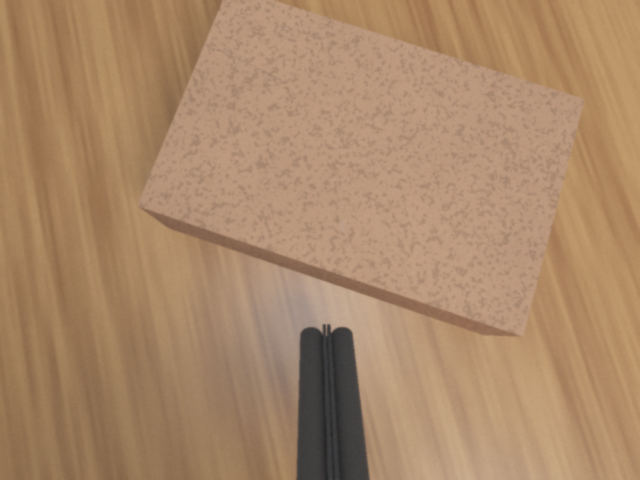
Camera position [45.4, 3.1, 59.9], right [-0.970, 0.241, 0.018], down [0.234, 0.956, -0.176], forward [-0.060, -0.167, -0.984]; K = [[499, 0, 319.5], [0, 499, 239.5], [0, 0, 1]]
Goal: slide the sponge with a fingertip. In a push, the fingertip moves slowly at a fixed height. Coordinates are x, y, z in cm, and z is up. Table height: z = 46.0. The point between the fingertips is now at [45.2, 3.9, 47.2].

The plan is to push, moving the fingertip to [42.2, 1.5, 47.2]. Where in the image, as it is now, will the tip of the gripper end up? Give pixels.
[416, 238]

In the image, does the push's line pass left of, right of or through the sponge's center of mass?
Right of it

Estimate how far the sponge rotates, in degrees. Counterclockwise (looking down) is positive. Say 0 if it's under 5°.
23

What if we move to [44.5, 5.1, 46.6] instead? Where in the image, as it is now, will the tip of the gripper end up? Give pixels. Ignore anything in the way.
[360, 397]
